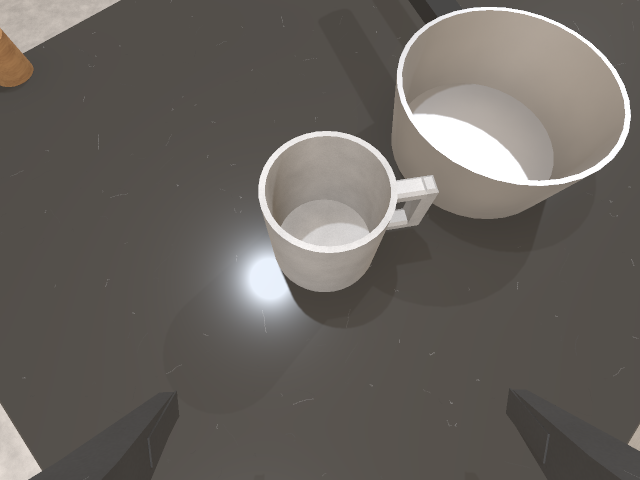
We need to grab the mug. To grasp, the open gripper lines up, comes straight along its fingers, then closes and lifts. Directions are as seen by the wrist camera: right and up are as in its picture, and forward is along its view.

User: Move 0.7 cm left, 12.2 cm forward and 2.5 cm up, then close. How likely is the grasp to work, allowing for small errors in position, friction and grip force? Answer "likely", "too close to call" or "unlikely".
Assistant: unlikely

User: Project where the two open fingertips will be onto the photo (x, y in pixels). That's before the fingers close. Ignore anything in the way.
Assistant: [239, 282] and [403, 281]

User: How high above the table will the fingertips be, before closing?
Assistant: 1.6 cm

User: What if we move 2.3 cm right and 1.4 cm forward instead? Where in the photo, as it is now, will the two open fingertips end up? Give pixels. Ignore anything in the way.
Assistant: [255, 385] and [548, 383]

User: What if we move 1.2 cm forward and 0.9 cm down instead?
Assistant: [191, 412] and [491, 410]

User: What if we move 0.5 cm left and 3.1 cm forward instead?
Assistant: [196, 369] and [458, 368]
